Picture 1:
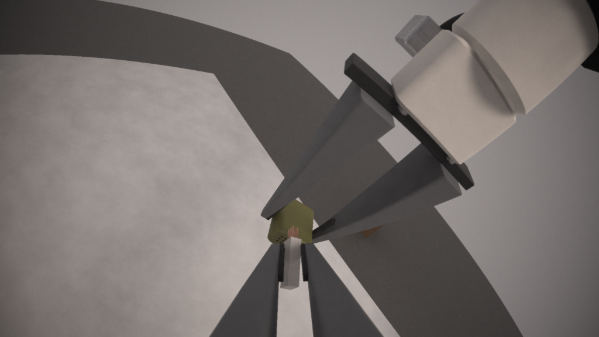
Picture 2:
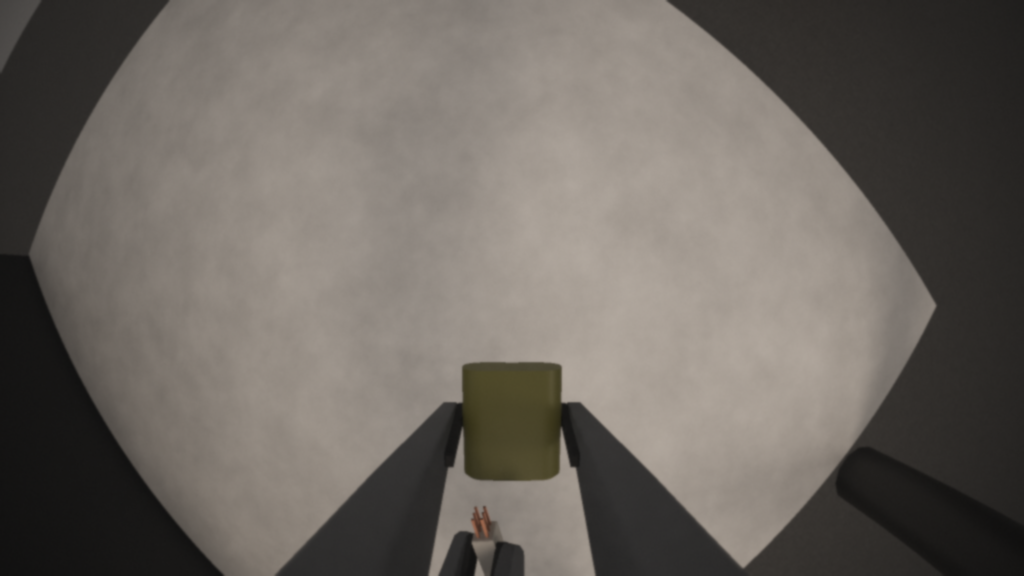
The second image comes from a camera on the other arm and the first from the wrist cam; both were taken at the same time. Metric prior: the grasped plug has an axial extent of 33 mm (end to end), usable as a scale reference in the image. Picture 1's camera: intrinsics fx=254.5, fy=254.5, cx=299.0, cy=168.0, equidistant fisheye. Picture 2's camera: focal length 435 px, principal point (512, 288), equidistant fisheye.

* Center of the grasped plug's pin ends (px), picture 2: (478, 513)
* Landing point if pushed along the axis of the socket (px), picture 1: (294, 222)
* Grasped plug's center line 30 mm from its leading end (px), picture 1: (289, 281)
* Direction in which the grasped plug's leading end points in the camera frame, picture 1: [0.05, -0.76, 0.64]

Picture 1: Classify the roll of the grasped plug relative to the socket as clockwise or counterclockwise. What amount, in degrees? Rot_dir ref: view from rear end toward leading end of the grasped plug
Counterclockwise, 7°

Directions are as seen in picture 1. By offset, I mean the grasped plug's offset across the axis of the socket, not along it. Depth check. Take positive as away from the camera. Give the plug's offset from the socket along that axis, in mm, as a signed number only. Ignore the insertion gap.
-16.9

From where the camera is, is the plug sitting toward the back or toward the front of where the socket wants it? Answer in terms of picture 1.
front

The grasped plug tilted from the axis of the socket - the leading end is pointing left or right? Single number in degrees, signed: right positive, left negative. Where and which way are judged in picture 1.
-5
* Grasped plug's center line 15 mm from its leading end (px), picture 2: (490, 549)

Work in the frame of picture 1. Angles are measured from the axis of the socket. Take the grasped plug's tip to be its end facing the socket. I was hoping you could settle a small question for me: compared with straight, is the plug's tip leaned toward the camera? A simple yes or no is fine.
Yes
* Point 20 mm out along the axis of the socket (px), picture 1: (276, 266)

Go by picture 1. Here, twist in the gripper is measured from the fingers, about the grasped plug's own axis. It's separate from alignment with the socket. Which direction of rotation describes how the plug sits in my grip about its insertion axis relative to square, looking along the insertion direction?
Clockwise
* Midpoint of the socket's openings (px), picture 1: (281, 239)
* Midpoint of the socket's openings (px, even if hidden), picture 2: (491, 472)
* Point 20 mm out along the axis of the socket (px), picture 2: (492, 527)

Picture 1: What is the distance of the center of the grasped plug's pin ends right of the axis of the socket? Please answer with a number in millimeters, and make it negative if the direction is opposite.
5.8
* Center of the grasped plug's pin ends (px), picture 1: (293, 228)
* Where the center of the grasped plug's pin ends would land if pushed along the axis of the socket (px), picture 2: (478, 498)

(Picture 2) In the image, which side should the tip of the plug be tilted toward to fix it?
Right

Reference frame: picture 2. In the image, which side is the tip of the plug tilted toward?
Left
